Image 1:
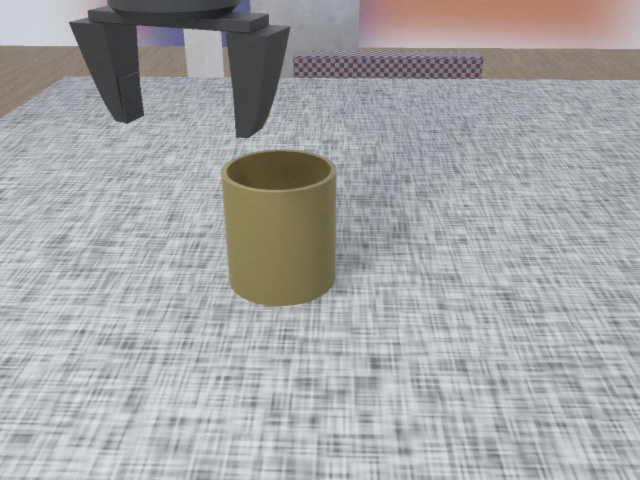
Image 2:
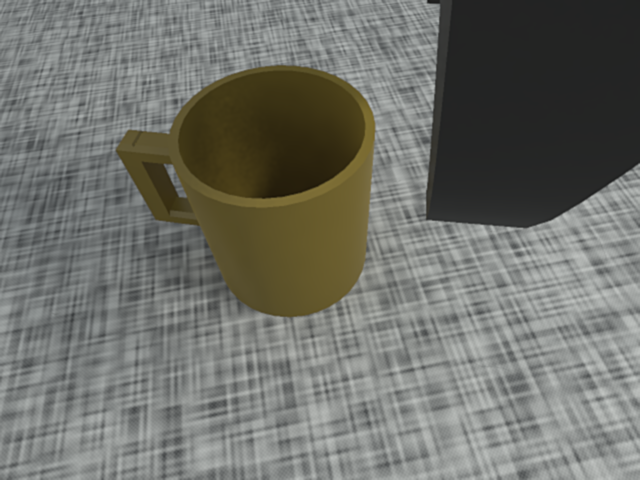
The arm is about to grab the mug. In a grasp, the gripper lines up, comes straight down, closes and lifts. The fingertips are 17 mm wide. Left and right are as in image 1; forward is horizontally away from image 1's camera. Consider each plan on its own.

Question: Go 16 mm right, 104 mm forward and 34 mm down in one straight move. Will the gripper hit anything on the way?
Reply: No

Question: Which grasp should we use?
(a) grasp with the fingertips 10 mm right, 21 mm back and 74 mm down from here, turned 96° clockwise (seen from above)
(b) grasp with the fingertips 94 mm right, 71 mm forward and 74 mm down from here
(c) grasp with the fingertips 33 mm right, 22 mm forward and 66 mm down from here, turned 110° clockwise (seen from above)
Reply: (c)

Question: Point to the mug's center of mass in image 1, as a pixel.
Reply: [285, 229]

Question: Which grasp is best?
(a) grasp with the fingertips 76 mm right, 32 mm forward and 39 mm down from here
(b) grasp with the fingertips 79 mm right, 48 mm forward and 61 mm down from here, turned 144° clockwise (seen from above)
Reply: (b)

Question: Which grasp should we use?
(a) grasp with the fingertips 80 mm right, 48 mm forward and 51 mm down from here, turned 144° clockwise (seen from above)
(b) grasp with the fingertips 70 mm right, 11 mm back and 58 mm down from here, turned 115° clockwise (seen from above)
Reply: (a)

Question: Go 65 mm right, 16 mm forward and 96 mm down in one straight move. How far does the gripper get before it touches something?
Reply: About 73 mm

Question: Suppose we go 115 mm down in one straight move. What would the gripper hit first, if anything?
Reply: The mug

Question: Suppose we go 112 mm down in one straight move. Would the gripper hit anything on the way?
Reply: Yes
